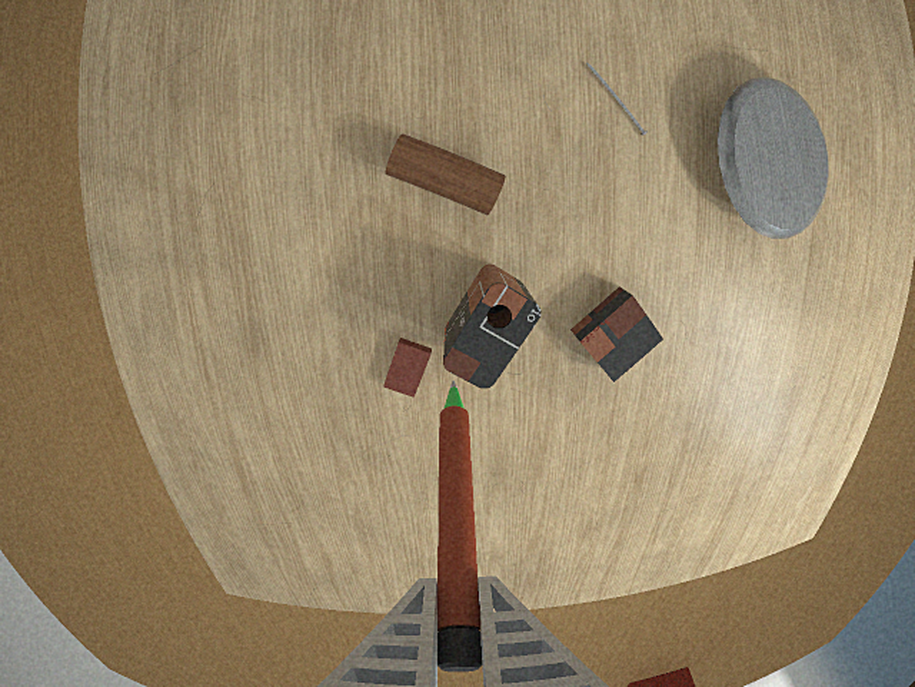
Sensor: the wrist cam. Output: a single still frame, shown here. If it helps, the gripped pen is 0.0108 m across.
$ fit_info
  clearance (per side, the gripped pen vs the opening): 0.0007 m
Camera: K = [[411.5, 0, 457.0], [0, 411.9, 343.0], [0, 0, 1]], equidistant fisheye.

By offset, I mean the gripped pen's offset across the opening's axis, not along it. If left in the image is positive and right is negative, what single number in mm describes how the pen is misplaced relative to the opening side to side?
+24.3 mm

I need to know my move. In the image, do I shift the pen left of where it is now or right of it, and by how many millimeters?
Right of it, 24.3 mm

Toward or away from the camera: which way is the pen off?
Away from the camera

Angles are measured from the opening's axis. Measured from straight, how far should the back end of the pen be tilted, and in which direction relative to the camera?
13°, toward the camera

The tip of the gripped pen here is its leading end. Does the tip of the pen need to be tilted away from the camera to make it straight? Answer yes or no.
yes

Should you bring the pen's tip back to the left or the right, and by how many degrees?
The left, 2°

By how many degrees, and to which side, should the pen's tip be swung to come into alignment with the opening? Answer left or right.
2 degrees, left
